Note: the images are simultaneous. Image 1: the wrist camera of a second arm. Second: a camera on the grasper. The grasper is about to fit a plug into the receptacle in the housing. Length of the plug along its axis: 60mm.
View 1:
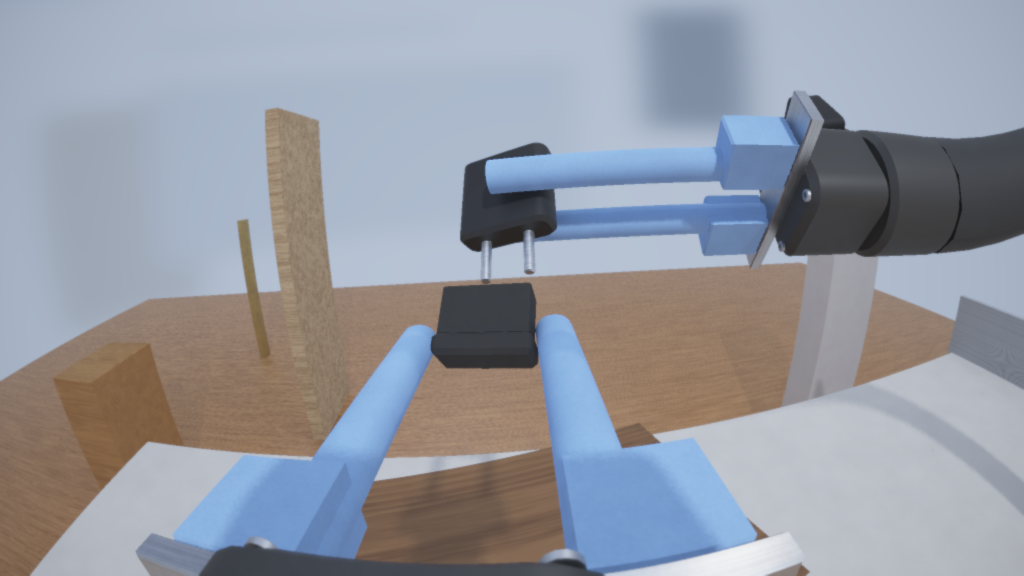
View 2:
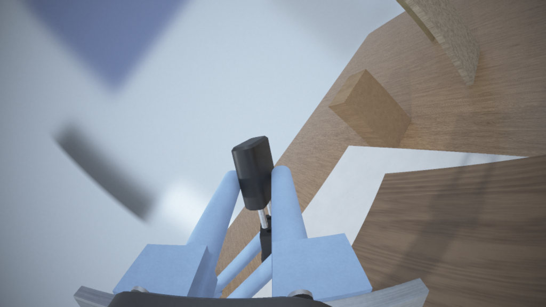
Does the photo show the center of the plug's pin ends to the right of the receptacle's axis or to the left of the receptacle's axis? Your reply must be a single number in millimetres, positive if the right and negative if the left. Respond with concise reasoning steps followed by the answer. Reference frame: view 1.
Leading end at [507, 277], receptacle at [490, 293]
Gap along the axis ≈ 6.9 mm
Pushed straight in, it lands at [506, 293]
Its miss has a component of 15.7 px to the right
Scale that way ≈ 2.61 px/mm
Offset = 15.7 / 2.61 = 6.0 mm
Answer: 6.0

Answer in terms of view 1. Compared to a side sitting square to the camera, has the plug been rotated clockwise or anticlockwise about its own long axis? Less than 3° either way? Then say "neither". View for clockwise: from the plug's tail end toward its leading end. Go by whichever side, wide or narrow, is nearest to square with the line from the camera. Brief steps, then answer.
Across its leading end, its midline runs from [481, 283] to [534, 271]
Square to the camera, that would run from [477, 277] to [537, 277]
So it's rolled about 26° clockwise
Answer: Clockwise

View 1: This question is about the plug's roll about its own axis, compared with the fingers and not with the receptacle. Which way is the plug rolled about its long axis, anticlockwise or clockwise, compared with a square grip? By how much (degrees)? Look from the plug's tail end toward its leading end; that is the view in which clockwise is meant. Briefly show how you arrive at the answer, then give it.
Across its leading end, its midline runs from [481, 283] to [534, 271]
Square in the fingers, that would run from [478, 280] to [536, 274]
So it's rolled about 14° clockwise
Answer: Clockwise, 14°

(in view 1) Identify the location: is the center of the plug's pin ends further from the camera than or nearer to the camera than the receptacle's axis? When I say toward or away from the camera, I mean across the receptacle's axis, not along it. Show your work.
View 1: leading end at [507, 277], receptacle at [490, 293]
View 2: leading end at [268, 220], receptacle at [269, 224]
Let g be the gap along the axis, d the offset away from view 1's camera, and s the offset to the right in view 1
s ≈ 6.0 mm
In view 1 it looks 6.9 mm out along the axis: 0.88 g - 0.48 d + 0.01 s = 6.9
In view 2 it looks -0.4 mm across the axis (right is positive): 0.98 d + 0.19 s = -0.4
Solving: g = 6.9 mm, d = -1.6 mm
Answer: Nearer

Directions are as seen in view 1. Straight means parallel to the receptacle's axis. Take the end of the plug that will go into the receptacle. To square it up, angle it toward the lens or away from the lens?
Toward the lens

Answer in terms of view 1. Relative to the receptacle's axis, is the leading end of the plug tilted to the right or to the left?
Right

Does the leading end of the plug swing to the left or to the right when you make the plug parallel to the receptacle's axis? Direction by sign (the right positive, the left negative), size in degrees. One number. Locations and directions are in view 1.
-4

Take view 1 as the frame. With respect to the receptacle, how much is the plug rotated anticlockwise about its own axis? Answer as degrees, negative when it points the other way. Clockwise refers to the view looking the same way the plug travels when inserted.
-14

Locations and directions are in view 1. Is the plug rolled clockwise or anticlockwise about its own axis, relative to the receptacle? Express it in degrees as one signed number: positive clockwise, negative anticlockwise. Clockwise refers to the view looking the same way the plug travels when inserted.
14
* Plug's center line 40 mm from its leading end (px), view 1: [507, 195]
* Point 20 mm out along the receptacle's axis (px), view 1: [494, 250]
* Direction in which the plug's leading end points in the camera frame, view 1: [0.01, 0.90, -0.43]
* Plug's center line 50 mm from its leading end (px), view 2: [253, 155]
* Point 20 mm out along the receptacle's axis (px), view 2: [266, 201]
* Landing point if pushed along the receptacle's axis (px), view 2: [269, 228]

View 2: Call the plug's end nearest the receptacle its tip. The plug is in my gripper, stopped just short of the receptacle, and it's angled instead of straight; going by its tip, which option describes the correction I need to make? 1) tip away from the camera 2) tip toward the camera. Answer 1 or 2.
1

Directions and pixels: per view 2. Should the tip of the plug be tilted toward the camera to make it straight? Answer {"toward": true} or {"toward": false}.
{"toward": false}
